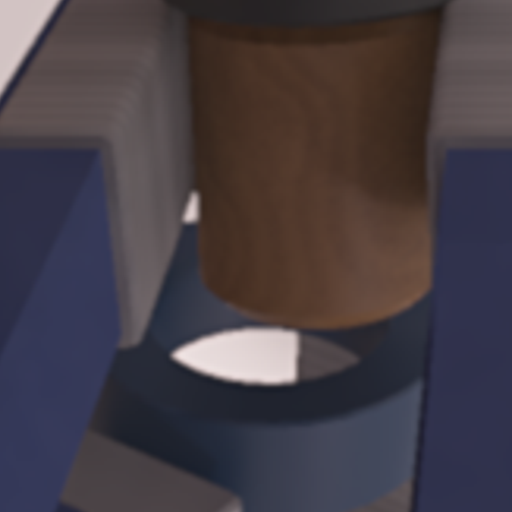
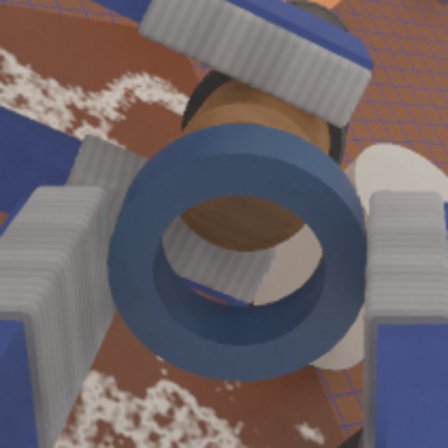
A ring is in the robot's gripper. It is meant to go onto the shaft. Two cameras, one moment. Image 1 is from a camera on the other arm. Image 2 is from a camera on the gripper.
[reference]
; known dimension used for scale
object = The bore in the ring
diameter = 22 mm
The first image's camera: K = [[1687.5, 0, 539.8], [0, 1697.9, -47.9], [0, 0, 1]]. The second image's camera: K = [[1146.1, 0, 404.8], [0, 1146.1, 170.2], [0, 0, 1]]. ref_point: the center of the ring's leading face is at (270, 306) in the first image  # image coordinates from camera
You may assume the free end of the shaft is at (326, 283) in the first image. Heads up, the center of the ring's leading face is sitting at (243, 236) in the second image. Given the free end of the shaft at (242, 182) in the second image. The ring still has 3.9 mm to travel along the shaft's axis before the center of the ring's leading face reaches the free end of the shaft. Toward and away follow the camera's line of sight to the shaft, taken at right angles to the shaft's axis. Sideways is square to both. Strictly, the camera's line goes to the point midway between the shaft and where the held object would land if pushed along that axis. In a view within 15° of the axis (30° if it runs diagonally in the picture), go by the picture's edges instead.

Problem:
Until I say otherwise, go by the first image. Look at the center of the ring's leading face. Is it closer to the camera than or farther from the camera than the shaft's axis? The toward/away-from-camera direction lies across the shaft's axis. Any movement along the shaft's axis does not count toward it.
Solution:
Farther
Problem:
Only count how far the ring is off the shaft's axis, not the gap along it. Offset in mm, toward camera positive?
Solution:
-4 mm
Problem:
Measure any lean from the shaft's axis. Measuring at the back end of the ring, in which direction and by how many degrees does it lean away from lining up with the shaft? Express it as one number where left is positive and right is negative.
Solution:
+5°
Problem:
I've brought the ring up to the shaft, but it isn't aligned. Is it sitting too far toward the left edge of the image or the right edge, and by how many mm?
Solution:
The left edge, 5 mm
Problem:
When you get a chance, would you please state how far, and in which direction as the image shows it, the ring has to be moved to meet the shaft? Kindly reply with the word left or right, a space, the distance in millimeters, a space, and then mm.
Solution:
right 5 mm
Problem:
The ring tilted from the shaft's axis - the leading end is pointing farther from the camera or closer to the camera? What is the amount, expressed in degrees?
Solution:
8 degrees closer
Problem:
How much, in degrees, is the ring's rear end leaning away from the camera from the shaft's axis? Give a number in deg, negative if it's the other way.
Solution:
8
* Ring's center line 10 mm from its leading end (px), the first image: (264, 399)
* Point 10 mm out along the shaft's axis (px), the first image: (329, 388)
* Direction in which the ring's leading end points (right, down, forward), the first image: [0.11, -0.92, -0.36]
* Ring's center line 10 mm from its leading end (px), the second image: (239, 272)
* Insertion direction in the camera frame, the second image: [-0.01, -0.26, 0.97]
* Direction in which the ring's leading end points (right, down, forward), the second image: [-0.08, -0.41, 0.91]
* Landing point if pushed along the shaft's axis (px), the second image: (247, 227)
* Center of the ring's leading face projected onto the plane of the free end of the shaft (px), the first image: (268, 266)
